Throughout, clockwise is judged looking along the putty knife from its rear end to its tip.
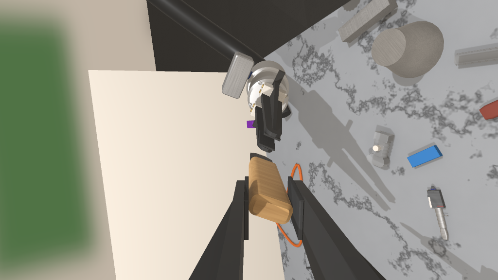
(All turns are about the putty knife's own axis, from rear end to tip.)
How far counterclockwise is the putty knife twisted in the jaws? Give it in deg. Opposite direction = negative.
-20.0

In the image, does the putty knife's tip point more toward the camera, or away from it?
Away
